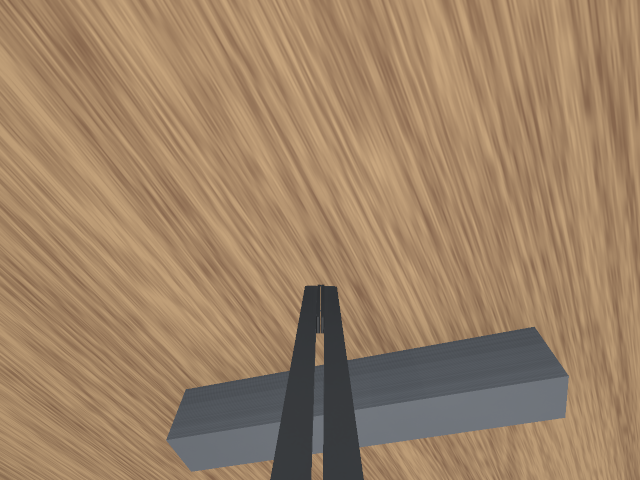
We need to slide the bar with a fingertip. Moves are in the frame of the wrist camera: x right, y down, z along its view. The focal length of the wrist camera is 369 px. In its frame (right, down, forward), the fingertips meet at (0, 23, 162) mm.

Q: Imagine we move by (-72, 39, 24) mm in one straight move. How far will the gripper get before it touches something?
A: All the way

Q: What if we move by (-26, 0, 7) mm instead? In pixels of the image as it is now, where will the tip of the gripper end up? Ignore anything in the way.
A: (264, 290)

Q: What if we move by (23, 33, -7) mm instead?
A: (375, 372)
